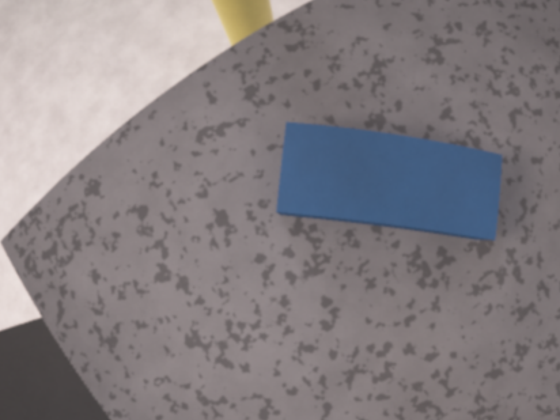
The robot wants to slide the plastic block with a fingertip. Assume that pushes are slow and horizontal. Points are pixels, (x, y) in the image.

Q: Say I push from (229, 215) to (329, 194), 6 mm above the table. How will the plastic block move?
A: It slides along with almost no turn.
